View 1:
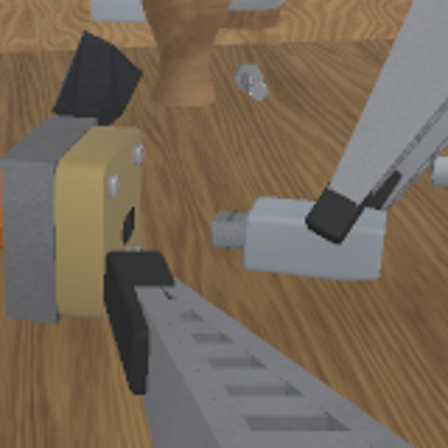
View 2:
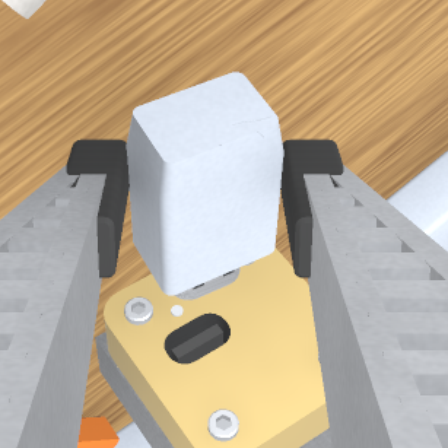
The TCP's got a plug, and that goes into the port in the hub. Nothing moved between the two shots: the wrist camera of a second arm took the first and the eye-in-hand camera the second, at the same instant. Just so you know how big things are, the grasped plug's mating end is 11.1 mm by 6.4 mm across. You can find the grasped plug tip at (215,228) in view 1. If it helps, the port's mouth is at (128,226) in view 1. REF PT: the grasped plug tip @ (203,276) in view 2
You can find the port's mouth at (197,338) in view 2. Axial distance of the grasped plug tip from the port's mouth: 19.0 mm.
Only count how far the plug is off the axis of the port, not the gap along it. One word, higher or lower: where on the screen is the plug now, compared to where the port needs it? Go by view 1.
higher

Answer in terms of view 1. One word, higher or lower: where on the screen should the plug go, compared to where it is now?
lower

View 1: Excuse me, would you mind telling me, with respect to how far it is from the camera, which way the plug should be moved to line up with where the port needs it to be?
Farther from the camera

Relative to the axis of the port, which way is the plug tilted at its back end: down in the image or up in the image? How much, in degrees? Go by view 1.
0°

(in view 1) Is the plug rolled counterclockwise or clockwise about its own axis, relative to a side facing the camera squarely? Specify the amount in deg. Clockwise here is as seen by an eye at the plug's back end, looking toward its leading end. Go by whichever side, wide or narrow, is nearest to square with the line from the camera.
16° counterclockwise

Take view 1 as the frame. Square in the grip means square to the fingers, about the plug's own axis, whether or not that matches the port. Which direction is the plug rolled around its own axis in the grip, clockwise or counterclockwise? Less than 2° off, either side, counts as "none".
counterclockwise

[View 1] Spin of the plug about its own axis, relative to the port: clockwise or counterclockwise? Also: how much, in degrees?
6° clockwise

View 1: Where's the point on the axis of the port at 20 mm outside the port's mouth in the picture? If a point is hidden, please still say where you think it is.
(219,235)

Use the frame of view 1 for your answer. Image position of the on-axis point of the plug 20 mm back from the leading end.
(311,238)

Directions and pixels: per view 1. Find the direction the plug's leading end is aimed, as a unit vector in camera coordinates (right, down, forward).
[-0.92, -0.11, 0.38]

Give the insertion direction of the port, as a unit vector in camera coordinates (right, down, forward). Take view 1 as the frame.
[-0.92, -0.10, 0.37]

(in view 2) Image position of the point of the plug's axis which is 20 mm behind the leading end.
(204,188)

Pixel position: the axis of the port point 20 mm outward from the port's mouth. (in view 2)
(196,265)

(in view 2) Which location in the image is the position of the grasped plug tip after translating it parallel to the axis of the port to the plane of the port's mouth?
(203,344)

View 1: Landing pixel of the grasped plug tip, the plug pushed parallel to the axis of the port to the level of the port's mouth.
(128,219)
